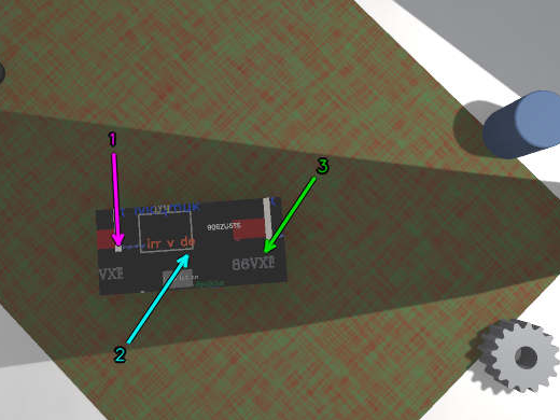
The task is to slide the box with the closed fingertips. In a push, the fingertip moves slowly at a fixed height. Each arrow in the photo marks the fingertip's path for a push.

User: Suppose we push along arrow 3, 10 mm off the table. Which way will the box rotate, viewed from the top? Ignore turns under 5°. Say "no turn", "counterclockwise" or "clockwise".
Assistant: clockwise

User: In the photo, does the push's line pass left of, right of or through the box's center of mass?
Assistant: Right of it

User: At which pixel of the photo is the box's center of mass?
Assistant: (193, 245)

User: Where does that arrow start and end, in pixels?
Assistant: From (314, 178) to (266, 250)
